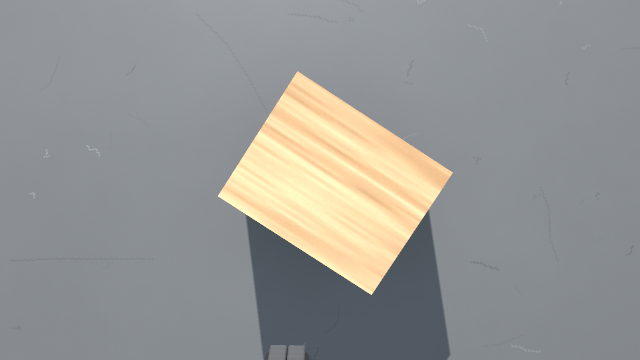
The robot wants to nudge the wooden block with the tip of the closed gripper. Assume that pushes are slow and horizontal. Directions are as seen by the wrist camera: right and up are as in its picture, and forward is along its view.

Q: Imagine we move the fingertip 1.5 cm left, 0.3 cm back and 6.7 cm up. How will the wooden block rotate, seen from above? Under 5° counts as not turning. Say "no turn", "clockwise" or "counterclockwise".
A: clockwise
